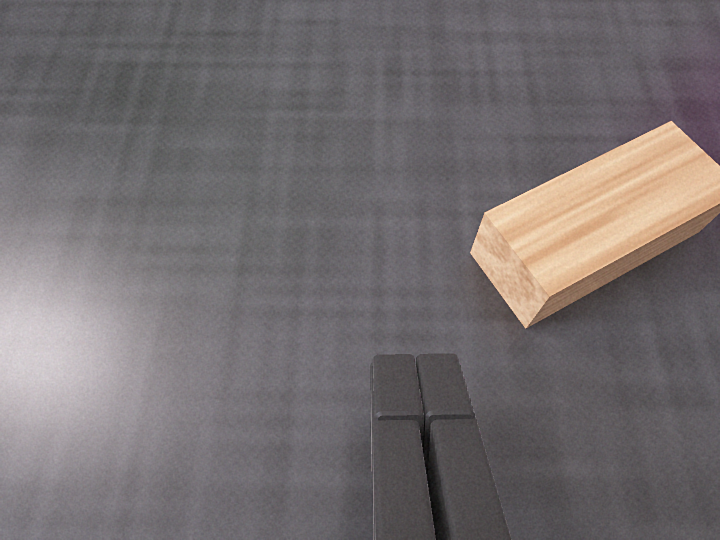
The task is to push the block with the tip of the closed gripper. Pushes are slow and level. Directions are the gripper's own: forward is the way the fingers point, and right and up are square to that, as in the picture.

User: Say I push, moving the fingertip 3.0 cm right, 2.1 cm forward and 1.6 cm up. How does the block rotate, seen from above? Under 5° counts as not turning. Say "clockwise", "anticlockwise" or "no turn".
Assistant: no turn
